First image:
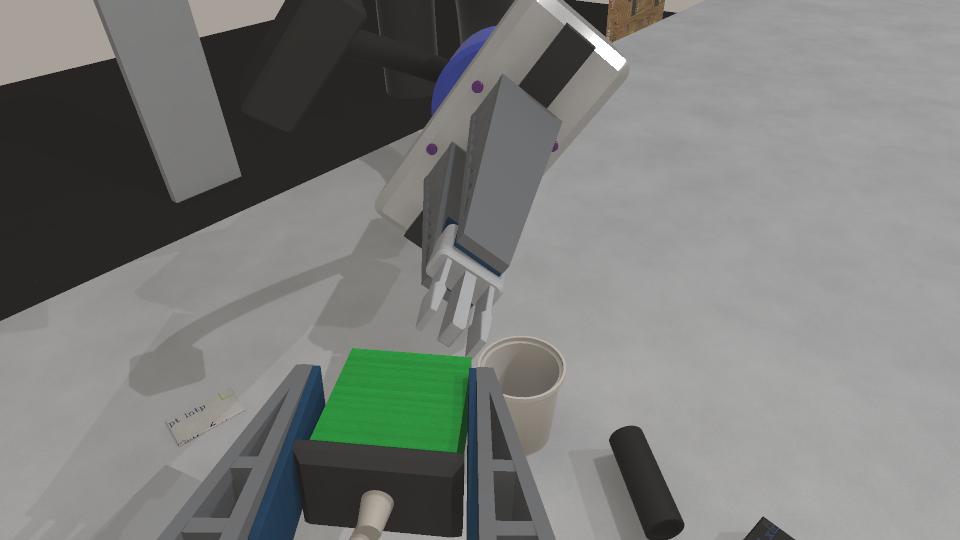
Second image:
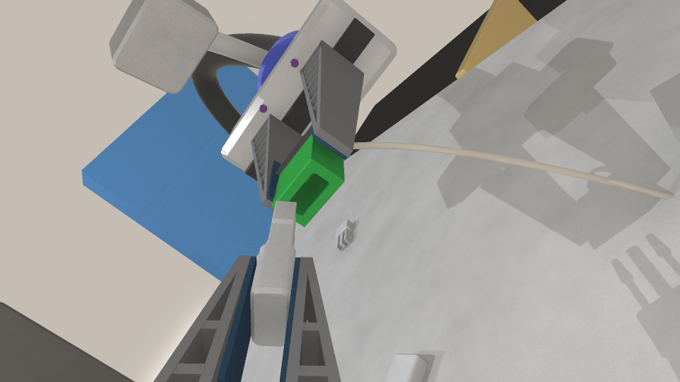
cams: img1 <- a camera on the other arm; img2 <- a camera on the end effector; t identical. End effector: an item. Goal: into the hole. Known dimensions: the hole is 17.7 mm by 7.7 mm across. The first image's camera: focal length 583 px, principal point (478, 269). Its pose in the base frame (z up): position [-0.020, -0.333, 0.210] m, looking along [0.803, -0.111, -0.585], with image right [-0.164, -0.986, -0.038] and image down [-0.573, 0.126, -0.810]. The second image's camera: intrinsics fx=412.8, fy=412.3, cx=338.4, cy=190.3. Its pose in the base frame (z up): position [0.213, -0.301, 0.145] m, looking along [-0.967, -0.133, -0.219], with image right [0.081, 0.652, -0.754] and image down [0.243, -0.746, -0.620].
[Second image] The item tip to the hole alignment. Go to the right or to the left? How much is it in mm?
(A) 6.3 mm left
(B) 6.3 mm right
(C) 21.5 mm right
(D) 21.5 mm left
B

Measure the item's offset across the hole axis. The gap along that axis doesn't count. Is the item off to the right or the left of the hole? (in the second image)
It's off to the left.

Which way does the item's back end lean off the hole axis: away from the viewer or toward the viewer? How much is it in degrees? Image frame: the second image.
away, 1.3°

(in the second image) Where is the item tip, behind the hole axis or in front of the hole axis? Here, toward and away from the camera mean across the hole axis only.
behind

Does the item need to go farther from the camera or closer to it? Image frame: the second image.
Closer to the camera, by 4.1 mm.

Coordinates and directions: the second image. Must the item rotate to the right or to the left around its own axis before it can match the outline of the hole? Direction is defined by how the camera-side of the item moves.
right

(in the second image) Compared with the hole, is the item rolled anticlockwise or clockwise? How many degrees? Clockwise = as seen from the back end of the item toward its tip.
anticlockwise, 32.3°

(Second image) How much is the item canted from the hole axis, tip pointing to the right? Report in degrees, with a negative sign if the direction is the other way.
-0.6

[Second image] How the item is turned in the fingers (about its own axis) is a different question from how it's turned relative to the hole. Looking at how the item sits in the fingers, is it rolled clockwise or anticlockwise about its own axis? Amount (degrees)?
clockwise, 2.8°
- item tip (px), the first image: (450, 335)
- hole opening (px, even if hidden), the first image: (412, 379)
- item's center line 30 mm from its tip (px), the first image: (466, 273)
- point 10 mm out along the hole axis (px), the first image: (421, 351)
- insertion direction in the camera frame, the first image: [-0.09, 0.48, -0.87]
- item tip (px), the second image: (285, 220)
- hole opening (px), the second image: (307, 195)
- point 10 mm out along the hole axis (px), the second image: (306, 209)
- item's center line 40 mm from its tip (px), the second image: (271, 310)
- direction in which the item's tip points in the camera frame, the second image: [-0.02, -0.51, 0.86]
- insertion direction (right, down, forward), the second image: [-0.01, -0.49, 0.87]
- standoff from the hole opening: 11.9 mm
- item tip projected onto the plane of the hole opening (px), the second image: (289, 202)
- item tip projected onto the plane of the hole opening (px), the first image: (443, 368)

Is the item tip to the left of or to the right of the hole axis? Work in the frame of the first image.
right

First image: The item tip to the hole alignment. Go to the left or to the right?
left

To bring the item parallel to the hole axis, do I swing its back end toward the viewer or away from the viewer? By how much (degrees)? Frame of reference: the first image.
toward, 0.9°
